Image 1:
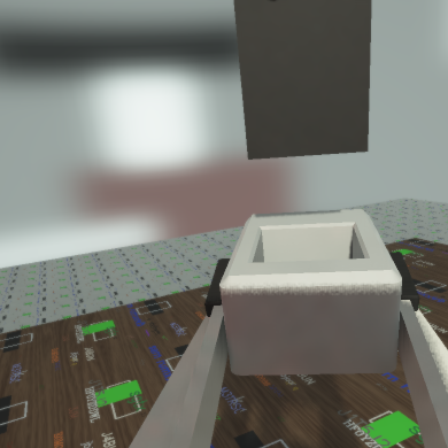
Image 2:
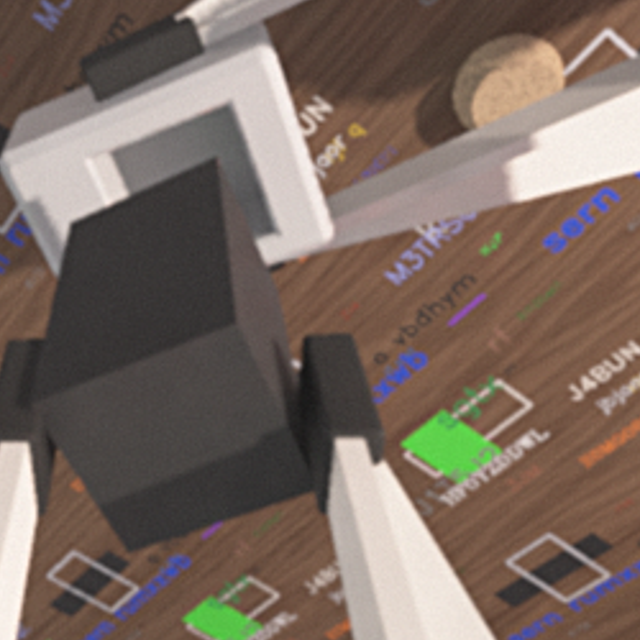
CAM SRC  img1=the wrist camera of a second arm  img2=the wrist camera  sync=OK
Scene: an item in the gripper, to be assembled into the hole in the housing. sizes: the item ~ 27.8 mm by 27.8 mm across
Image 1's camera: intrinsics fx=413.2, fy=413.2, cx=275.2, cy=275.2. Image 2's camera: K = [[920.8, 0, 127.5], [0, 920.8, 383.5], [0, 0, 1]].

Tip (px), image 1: [304, 148]
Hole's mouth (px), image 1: [307, 240]
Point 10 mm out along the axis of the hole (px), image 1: [306, 205]
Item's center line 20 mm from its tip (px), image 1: [301, 62]
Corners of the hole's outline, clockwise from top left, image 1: [261, 227], [353, 222], [365, 257], [251, 261]
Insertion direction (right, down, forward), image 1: [0.07, 0.91, 0.41]
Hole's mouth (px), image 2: [185, 198]
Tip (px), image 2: [175, 256]
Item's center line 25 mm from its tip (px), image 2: [176, 328]
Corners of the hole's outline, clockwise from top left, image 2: [90, 160], [228, 104], [277, 234], [146, 282]
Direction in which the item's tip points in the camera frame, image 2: [0.04, -0.56, 0.83]
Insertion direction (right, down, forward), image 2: [0.04, -0.56, 0.83]
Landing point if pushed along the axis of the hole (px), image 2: [175, 202]
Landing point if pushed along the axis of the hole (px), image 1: [307, 237]

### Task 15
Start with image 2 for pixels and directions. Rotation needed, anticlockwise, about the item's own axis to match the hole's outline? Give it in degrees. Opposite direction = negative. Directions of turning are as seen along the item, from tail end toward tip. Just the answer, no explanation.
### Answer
-3

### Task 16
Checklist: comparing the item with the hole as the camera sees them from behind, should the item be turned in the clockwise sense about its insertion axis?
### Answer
Yes

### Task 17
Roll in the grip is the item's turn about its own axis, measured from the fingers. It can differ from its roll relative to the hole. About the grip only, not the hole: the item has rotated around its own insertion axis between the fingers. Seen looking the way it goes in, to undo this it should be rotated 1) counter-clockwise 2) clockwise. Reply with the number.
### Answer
2

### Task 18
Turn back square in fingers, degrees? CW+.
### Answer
+24°

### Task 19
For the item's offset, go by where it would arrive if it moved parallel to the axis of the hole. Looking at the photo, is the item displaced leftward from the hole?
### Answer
Yes

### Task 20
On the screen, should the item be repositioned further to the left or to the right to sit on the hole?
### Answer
It should be repositioned further to the right.

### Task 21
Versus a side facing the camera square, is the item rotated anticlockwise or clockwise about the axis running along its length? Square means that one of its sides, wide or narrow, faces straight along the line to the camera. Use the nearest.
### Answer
Anticlockwise

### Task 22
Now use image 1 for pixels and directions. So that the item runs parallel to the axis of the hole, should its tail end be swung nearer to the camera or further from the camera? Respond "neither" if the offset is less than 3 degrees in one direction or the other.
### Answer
neither
